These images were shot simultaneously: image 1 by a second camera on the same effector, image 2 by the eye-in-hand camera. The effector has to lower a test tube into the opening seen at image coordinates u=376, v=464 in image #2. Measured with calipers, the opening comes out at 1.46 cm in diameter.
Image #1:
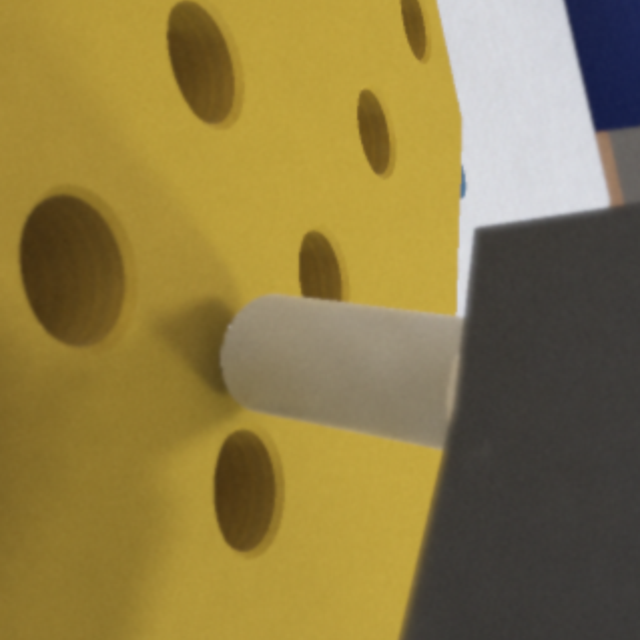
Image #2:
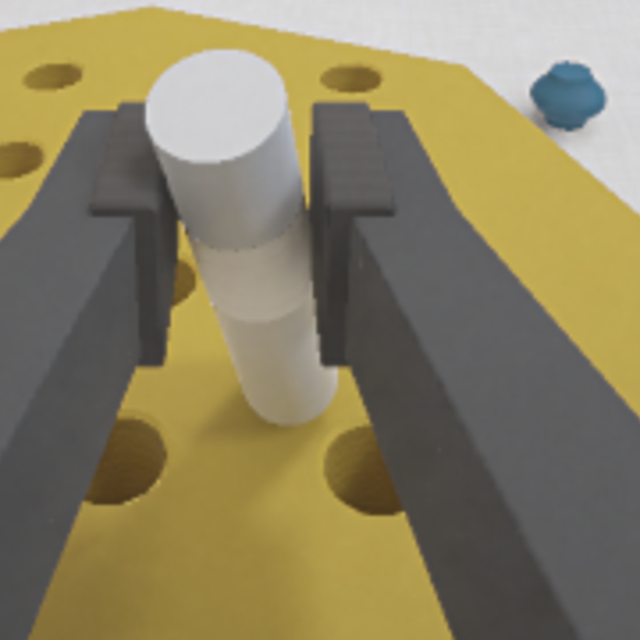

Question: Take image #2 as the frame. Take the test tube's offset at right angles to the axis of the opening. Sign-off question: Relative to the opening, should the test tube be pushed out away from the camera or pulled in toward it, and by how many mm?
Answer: In toward the camera, 10.6 mm
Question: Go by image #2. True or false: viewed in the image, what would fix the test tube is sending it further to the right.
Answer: True
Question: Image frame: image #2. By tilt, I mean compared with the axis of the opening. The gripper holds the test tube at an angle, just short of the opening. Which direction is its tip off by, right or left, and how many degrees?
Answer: Right, 5 degrees
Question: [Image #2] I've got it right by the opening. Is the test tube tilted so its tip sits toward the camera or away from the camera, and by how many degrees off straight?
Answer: Tip away from the camera, 21°
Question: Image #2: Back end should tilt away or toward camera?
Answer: away
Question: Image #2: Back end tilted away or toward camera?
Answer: toward
